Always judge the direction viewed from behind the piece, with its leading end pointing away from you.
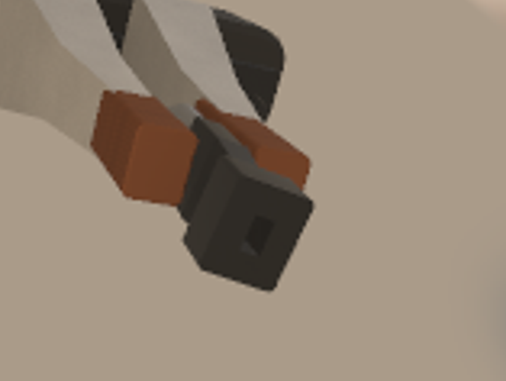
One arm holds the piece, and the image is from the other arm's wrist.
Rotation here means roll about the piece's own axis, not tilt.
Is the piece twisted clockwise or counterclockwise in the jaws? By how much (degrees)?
counterclockwise, 9°
